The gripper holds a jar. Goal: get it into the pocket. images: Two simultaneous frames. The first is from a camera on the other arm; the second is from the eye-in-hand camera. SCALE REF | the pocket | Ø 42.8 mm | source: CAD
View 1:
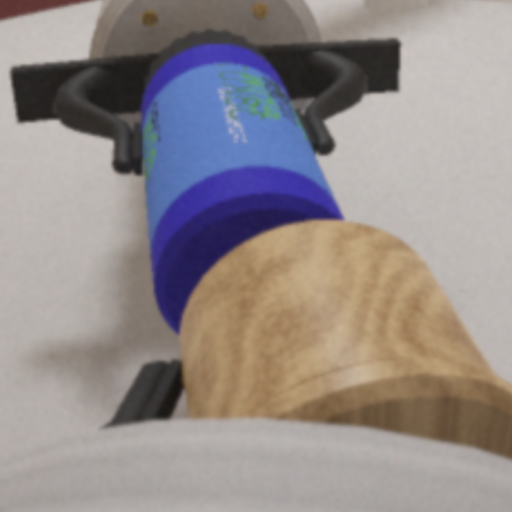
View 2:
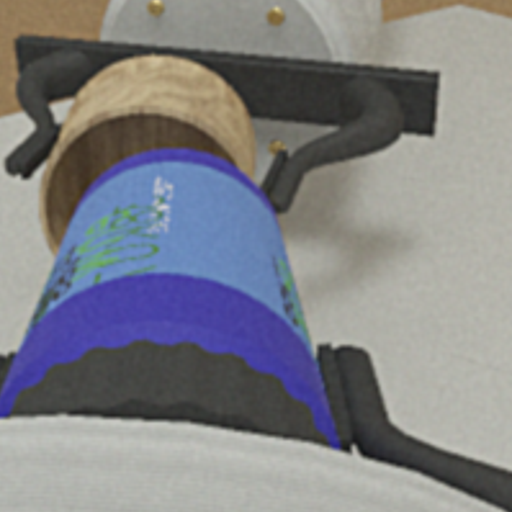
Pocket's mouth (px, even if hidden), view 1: (313, 335)
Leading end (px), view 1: (260, 288)
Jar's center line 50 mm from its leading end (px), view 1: (225, 157)
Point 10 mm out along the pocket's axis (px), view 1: (302, 301)
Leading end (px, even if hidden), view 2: (175, 248)
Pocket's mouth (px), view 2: (146, 211)
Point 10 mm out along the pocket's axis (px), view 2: (143, 231)
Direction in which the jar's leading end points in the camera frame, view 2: [-0.07, -0.17, 0.98]
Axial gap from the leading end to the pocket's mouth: 16.9 mm
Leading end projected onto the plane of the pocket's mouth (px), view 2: (178, 214)
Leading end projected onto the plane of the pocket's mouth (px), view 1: (275, 344)

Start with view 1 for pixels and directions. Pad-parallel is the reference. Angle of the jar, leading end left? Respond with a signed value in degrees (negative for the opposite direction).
-1

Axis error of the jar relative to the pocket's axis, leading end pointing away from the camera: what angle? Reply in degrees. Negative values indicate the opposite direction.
4

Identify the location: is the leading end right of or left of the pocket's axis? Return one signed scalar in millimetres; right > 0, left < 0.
-6.7

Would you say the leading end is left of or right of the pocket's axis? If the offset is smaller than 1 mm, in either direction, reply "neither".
Left

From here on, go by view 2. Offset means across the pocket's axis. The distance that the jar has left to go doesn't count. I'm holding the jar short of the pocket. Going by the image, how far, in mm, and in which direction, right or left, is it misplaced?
6.7 mm, right
